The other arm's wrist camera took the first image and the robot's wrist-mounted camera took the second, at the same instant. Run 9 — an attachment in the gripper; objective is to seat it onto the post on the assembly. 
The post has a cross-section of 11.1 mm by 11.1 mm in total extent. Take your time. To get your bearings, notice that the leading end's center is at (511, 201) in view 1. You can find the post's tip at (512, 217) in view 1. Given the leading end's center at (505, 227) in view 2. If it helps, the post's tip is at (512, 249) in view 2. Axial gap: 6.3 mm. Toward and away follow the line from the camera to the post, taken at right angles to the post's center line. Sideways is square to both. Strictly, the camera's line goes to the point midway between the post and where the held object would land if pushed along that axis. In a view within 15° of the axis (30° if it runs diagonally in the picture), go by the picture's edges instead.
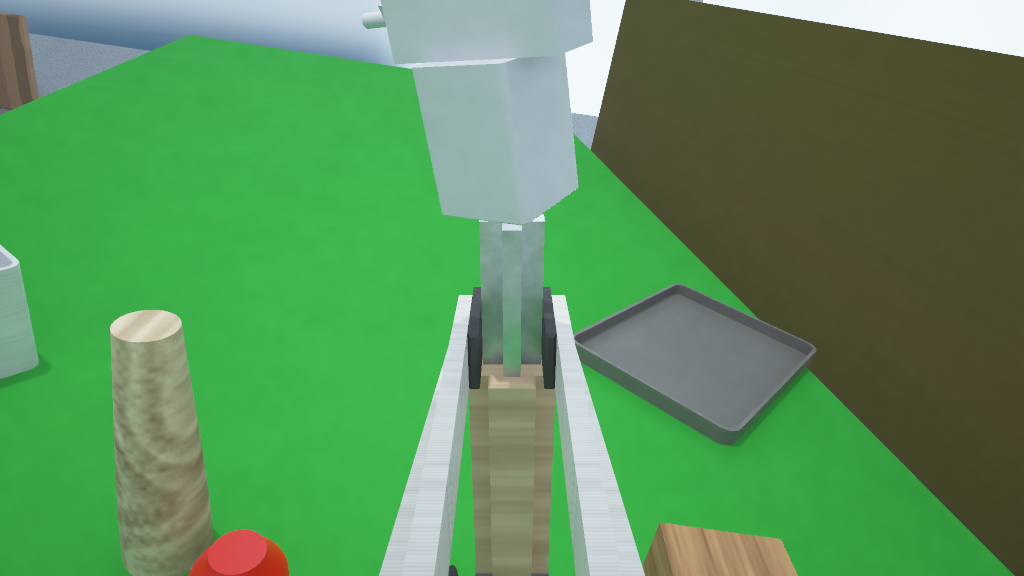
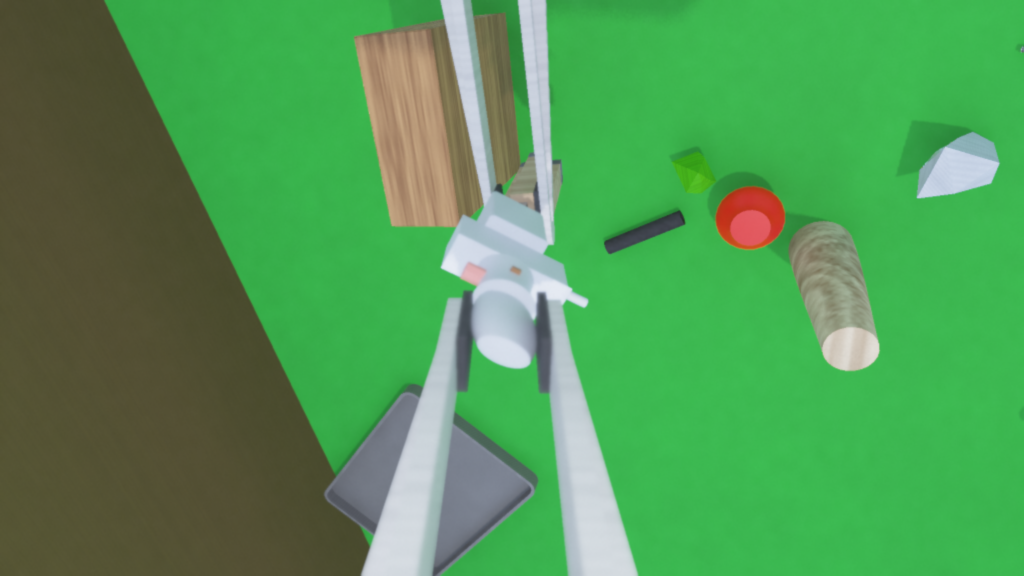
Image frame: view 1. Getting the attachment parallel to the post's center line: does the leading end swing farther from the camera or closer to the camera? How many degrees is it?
farther, 1°
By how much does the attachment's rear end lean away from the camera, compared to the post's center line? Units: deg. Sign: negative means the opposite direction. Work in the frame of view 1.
1
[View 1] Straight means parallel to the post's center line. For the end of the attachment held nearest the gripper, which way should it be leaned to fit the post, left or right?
right
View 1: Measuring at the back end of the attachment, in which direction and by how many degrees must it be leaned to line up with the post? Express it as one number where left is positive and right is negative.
-8°
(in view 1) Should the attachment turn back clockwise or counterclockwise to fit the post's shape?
counterclockwise
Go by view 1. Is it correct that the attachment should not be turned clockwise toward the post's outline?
Yes
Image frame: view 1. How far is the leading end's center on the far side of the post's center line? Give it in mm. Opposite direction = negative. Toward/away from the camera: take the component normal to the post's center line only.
-9
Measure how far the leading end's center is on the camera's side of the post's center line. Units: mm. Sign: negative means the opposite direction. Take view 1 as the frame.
9
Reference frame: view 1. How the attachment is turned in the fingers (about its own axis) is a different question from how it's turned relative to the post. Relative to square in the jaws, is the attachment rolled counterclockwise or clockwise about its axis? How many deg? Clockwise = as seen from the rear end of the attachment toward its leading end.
clockwise, 27°
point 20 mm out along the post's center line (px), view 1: (512, 97)
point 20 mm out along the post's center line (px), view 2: (501, 276)
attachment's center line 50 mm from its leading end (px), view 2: (504, 305)
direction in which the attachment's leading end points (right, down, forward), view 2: [0.00, -0.41, 0.91]
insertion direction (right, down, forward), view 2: [0.14, -0.41, 0.90]
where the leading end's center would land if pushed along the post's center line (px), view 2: (509, 220)
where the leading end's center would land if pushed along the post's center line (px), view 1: (511, 239)
